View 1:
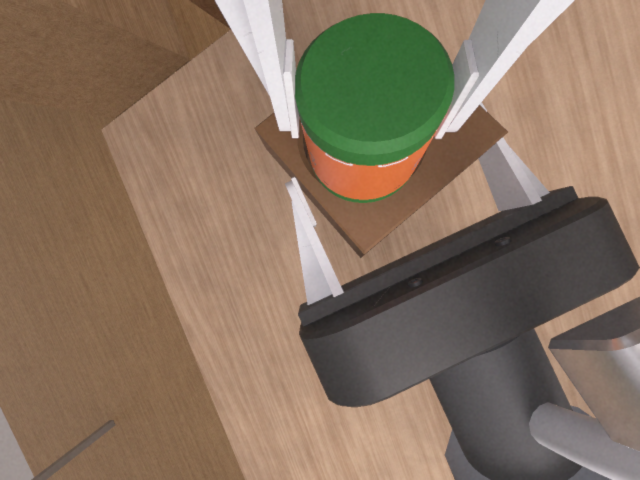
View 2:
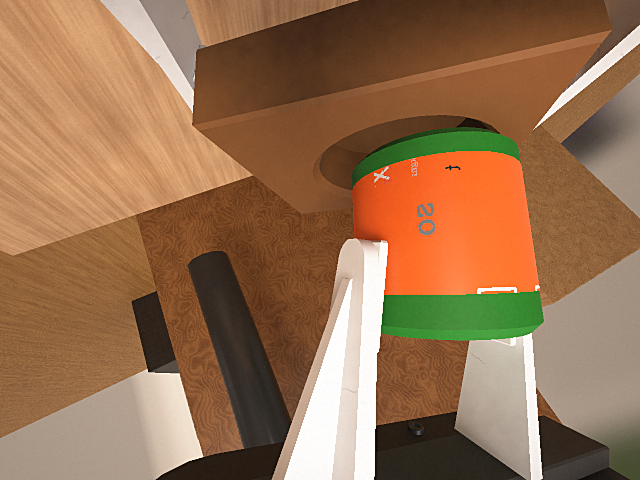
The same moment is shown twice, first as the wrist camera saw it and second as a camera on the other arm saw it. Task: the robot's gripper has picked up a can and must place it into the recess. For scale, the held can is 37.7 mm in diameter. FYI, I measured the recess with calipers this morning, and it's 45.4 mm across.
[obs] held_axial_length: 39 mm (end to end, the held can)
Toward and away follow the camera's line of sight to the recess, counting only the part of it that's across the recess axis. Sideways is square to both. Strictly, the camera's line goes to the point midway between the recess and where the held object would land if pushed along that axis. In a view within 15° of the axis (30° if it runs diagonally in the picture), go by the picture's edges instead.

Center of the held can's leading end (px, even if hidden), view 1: (362, 155)
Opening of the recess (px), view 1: (361, 133)
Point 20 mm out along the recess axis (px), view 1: (366, 101)
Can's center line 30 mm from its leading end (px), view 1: (369, 101)
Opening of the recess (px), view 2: (400, 169)
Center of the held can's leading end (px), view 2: (426, 163)
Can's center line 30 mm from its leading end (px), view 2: (438, 284)
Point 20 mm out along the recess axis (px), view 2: (407, 239)
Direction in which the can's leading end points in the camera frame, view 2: [-0.03, -0.99, 0.15]
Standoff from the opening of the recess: 2.6 mm
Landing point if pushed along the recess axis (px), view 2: (425, 154)
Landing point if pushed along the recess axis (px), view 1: (361, 158)

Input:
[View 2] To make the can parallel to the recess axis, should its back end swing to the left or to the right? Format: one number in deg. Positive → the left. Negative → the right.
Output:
-1.2

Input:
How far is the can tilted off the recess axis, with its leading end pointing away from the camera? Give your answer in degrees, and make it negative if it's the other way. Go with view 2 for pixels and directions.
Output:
-2.3

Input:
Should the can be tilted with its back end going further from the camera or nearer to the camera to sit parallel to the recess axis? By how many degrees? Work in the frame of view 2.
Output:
Nearer, 2.3°

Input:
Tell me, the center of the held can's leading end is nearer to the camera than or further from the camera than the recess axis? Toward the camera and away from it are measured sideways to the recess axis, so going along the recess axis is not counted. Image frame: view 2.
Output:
Nearer

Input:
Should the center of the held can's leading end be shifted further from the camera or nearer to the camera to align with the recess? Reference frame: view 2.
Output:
Further
